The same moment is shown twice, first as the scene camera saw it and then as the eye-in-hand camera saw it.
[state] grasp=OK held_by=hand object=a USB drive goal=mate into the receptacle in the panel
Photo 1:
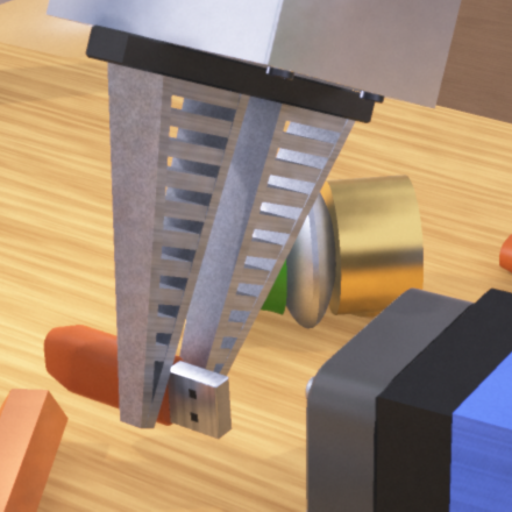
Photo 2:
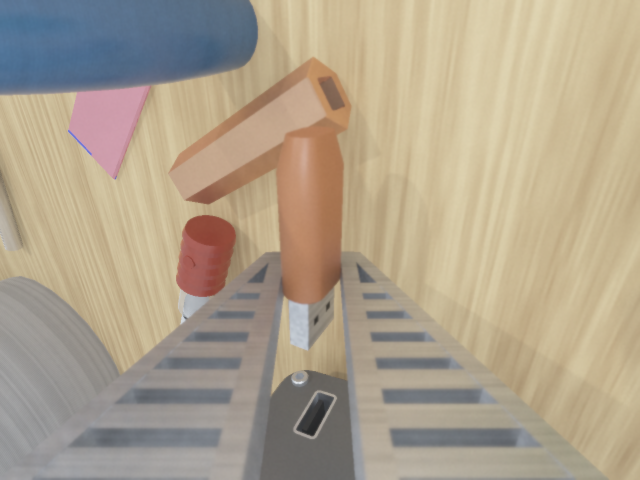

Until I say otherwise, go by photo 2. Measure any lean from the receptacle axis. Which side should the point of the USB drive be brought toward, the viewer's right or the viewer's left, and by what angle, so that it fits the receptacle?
The viewer's right, 5°
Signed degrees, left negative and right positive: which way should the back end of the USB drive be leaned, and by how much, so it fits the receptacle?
-5°
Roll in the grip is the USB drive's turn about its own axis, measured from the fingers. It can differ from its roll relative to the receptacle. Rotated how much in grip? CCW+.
-28°
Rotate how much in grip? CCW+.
+28°
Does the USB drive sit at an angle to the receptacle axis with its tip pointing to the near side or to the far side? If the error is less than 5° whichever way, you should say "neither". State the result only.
neither
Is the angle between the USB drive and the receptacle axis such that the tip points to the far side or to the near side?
Far side
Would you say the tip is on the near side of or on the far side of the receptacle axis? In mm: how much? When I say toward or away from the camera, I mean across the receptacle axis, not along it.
1 mm to the near side
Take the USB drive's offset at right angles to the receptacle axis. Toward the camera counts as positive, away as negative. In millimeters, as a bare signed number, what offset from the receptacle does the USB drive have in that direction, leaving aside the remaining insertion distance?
1
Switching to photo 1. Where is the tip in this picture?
(224, 408)
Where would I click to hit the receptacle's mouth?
(341, 449)
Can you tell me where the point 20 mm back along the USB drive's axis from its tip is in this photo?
(142, 380)
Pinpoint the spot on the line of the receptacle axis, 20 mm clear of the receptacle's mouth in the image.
(248, 423)
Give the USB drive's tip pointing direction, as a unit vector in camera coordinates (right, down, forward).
[0.81, 0.22, -0.55]
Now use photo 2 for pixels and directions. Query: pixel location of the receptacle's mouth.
(315, 413)
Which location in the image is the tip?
(313, 331)
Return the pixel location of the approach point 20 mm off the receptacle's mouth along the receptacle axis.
(307, 351)
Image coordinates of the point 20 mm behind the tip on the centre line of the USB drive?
(312, 250)
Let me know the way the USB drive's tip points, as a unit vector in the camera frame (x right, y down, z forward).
[0.00, 0.89, 0.45]
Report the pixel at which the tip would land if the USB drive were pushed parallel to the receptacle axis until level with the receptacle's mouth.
(323, 416)
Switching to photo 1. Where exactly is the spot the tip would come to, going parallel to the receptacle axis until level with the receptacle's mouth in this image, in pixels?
(347, 443)
